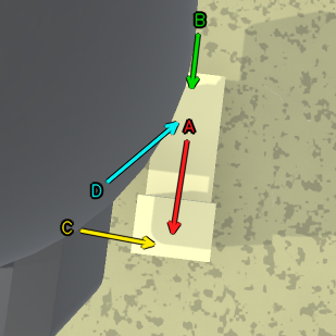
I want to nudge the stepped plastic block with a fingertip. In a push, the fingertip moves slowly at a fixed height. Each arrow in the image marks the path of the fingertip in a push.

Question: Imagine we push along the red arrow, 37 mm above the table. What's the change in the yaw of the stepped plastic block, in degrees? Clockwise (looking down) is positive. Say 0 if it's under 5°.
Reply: 0

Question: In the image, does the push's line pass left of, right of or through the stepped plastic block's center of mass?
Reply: Through it

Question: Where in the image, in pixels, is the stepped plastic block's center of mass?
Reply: (180, 182)

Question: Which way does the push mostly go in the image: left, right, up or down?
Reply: down
